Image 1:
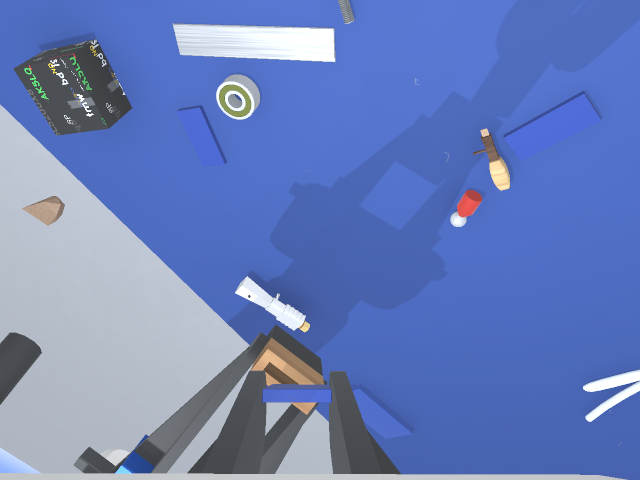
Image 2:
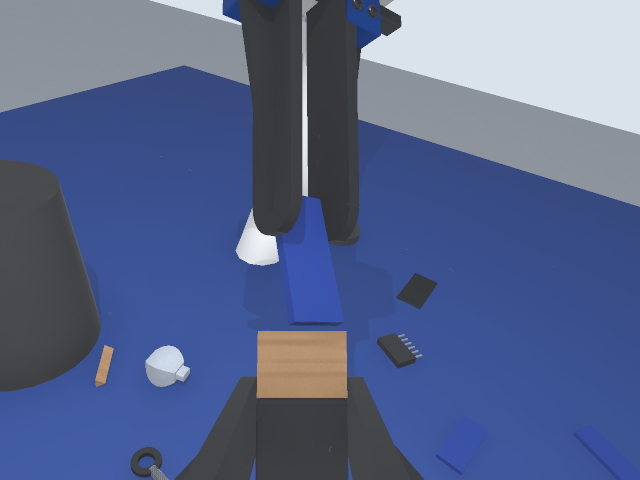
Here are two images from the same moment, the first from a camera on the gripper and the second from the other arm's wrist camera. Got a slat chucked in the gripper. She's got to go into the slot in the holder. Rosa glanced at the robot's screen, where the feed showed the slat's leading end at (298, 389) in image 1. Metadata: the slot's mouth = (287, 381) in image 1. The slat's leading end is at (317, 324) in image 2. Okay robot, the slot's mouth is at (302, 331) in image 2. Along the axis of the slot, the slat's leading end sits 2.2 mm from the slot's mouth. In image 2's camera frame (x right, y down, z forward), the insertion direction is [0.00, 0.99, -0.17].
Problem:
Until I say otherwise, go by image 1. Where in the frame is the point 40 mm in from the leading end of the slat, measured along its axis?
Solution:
(297, 394)
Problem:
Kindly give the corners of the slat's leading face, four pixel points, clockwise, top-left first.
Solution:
(272, 384), (324, 384), (325, 394), (272, 394)
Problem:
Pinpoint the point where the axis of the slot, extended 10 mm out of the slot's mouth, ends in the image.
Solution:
(286, 390)
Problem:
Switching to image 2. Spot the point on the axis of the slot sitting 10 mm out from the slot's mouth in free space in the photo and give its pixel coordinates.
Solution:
(302, 299)
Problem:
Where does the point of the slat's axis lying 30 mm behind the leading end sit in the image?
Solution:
(302, 239)
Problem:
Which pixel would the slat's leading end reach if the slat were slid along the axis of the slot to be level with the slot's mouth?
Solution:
(317, 331)
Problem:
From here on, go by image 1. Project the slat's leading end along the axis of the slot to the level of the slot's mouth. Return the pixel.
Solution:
(298, 387)
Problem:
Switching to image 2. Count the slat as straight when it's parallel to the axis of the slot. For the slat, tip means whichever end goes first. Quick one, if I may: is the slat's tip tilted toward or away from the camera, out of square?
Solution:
Toward
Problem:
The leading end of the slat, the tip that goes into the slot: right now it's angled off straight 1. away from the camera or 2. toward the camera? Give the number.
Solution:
2
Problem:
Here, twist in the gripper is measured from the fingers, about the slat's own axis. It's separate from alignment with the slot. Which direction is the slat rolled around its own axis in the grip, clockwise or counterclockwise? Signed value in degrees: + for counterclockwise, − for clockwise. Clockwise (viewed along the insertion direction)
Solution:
0.0
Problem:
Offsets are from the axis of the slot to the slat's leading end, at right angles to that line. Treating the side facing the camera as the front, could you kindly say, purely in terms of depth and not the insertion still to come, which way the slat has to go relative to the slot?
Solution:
Toward the front
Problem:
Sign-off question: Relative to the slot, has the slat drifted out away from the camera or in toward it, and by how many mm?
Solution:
Out away from the camera, 1.0 mm
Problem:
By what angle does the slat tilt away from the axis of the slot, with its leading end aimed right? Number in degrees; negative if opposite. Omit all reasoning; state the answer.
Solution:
9.3
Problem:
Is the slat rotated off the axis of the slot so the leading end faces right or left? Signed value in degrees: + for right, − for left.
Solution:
9.3
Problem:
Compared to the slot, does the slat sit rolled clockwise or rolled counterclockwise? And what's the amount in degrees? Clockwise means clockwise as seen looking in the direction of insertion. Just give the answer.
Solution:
Counterclockwise, 37.1 degrees
